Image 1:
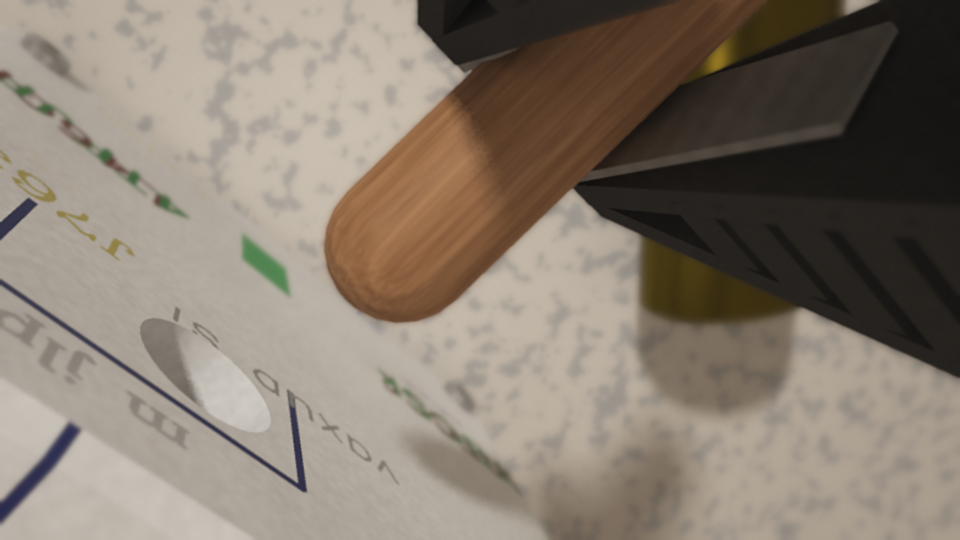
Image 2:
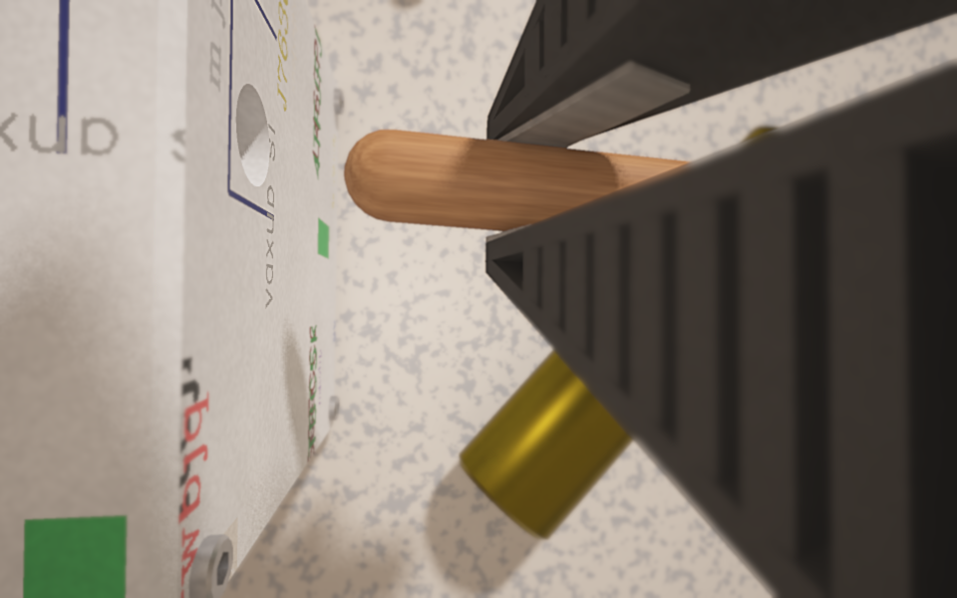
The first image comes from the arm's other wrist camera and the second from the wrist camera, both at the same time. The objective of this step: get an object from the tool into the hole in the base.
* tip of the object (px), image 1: [347, 299]
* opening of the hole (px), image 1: [208, 374]
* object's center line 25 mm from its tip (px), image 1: [631, 25]
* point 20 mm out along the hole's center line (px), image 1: [429, 140]
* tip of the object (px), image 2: [345, 172]
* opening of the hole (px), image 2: [254, 136]
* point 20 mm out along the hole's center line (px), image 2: [447, 147]
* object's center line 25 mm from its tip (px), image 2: [571, 193]
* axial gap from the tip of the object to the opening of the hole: 9 mm
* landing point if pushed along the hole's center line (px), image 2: [253, 167]
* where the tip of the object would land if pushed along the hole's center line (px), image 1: [248, 403]
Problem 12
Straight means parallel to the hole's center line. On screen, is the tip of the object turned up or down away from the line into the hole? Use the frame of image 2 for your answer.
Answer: up
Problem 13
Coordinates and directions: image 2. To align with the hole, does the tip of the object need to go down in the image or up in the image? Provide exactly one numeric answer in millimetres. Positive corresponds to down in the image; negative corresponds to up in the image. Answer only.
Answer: -3
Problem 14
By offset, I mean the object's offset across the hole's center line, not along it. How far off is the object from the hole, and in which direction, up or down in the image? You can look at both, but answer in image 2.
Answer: 3 mm down
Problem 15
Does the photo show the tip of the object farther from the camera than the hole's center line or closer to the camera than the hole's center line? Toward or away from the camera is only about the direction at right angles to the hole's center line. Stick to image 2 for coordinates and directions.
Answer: closer
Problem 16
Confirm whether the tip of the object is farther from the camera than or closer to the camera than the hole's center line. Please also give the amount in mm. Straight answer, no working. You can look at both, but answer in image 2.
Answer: closer, 1 mm
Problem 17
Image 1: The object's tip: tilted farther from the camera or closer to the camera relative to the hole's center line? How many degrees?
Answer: closer, 1°
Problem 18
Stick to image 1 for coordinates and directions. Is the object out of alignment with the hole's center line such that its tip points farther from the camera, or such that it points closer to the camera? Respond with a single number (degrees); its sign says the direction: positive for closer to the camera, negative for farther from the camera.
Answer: 1
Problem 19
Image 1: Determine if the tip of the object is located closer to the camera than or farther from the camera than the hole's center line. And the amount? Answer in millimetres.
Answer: farther, 1 mm
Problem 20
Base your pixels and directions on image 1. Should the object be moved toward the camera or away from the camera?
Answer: toward the camera
